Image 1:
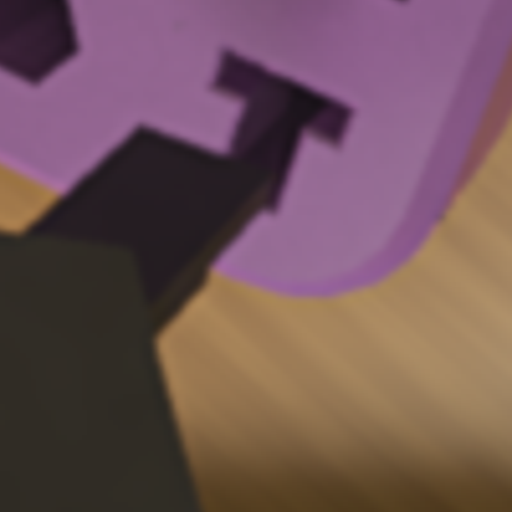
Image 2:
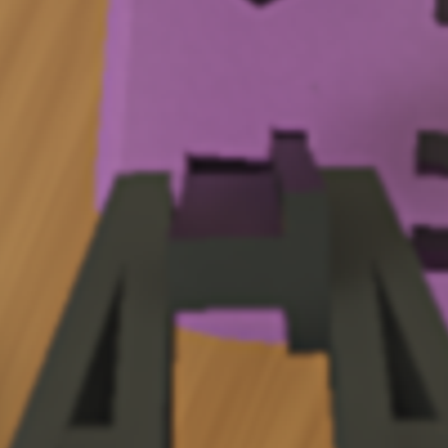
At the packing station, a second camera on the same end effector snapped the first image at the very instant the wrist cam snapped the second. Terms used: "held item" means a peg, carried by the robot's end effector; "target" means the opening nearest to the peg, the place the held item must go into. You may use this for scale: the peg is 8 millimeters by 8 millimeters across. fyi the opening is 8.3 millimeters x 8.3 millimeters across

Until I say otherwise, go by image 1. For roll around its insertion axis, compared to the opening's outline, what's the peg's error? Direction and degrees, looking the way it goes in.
Counterclockwise 6°
